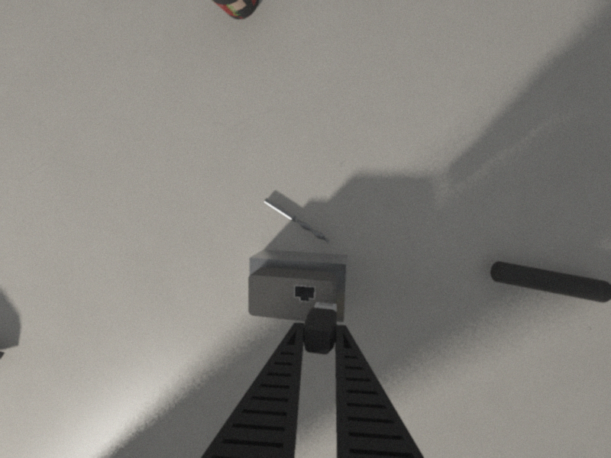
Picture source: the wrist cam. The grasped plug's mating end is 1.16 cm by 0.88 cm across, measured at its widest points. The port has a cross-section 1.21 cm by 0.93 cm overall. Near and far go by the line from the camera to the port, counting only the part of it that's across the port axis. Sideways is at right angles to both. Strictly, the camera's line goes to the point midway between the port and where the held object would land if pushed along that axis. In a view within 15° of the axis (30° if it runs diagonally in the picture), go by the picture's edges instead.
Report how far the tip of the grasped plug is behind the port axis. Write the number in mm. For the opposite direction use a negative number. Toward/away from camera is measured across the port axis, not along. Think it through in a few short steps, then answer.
Tip at (326, 308), port at (304, 292)
Gap along the axis ≈ 8.5 mm
Pushed straight in, it lands at (327, 302)
Its miss has a component of 0.4 px away from the viewer
Scale that way ≈ 1.56 px/mm
Offset = 0.4 / 1.56 = 0.3 mm
=> +0.3
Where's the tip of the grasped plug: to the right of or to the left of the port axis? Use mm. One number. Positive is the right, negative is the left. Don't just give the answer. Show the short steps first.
Tip at (326, 308), port at (304, 292)
Gap along the axis ≈ 8.5 mm
Pushed straight in, it lands at (327, 302)
Its miss has a component of 25.3 px to the right
Scale that way ≈ 1.67 px/mm
Offset = 25.3 / 1.67 = 15.1 mm
=> +15.1
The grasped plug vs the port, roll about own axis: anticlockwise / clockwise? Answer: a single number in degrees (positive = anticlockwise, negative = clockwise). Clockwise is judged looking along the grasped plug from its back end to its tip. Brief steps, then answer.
Across its tip, its midline runs from (316, 307) to (336, 309)
Matched to the port, that would run from (316, 307) to (336, 309)
So it's rolled about 0°
=> 0
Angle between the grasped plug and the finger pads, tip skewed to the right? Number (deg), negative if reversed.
+7
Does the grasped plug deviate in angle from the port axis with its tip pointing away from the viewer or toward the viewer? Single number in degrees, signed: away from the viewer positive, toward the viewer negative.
0
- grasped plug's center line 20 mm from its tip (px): (321, 325)
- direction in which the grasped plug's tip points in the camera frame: [0.18, -0.11, 0.98]
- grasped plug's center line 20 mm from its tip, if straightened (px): (321, 325)
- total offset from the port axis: 15.1 mm
